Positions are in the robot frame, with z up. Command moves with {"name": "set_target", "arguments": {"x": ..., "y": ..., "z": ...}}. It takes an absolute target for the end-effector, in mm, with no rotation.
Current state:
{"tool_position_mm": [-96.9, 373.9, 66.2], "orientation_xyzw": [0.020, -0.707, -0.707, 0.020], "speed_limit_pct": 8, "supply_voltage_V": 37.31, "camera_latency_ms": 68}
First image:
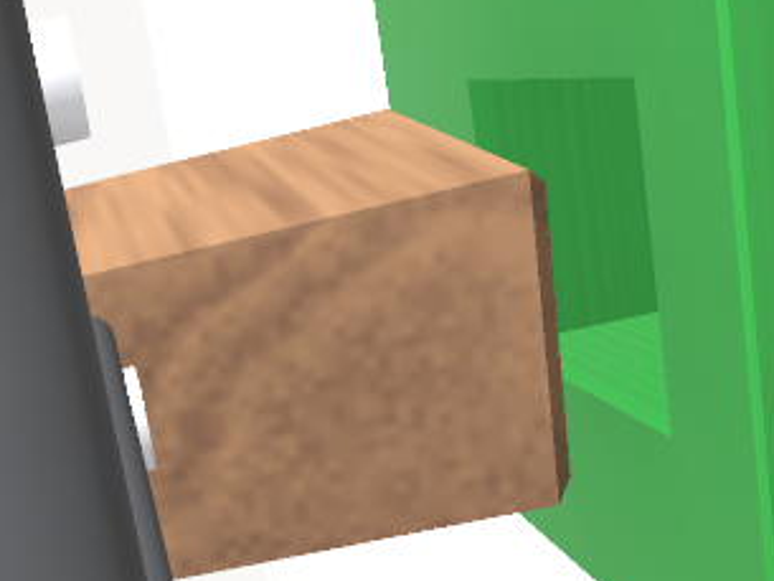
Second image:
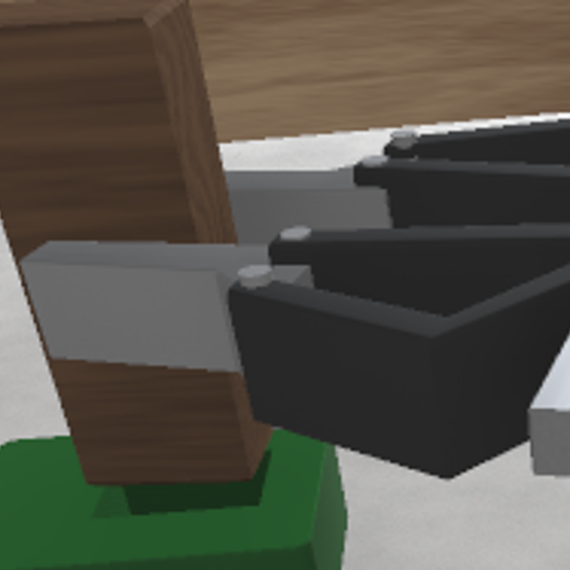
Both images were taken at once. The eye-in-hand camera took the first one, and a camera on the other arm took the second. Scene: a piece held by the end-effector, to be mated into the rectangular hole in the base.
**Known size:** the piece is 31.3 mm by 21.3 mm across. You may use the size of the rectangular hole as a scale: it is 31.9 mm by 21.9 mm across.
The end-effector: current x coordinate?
-96.9 mm
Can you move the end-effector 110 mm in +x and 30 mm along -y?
{"name": "set_target", "arguments": {"x": 13.1, "y": 343.9, "z": 66.2}}
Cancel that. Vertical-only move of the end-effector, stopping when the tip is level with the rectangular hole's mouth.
{"name": "set_target", "arguments": {"x": -96.9, "y": 373.9, "z": 60.3}}
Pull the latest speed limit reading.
8%
